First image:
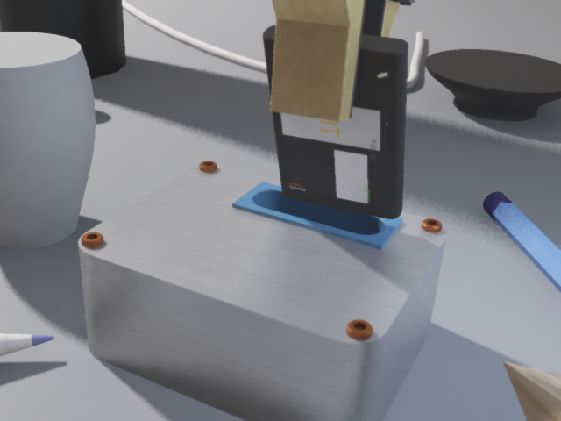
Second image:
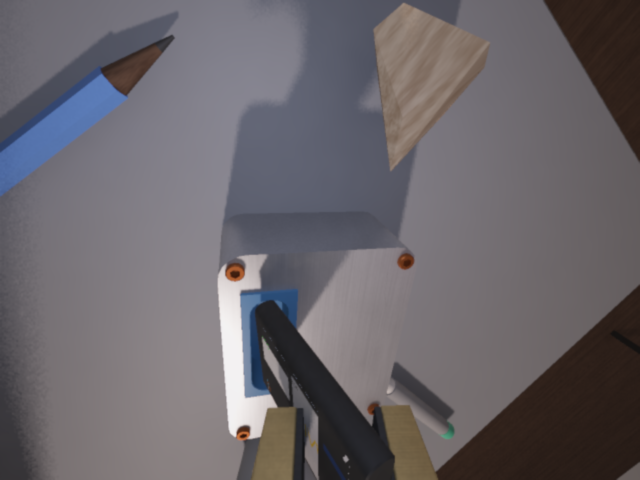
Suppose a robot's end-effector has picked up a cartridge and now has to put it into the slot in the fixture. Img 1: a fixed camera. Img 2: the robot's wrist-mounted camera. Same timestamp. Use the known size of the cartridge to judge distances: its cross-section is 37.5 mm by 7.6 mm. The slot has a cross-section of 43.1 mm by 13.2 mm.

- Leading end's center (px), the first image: (340, 201)
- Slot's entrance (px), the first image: (317, 211)
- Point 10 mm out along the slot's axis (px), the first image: (319, 181)
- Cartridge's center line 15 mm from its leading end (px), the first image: (339, 163)
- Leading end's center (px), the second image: (269, 343)
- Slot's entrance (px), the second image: (269, 348)
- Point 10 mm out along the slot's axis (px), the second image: (272, 370)
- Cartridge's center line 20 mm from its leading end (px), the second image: (296, 387)
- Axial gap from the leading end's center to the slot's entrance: 5.1 mm
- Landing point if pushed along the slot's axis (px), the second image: (267, 333)
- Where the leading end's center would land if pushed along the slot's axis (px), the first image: (339, 216)
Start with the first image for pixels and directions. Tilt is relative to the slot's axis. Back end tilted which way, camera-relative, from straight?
Toward the camera.
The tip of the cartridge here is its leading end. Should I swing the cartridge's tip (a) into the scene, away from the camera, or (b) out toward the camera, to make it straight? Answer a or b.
b
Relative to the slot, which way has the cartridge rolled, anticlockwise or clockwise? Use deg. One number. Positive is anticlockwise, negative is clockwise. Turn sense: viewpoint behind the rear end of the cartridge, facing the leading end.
5
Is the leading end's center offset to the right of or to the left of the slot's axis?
Right
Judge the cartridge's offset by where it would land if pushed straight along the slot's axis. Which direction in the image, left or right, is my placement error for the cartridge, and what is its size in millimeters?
Right, 7.0 mm
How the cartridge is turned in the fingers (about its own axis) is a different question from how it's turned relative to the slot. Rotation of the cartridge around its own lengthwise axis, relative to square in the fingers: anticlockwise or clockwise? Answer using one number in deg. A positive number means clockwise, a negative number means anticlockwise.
0
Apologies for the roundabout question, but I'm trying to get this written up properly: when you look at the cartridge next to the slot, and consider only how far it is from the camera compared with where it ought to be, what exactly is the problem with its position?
It's too close to the camera
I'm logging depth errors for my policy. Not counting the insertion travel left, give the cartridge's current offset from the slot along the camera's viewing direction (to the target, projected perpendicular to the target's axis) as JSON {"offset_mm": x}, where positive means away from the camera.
{"offset_mm": -2.1}
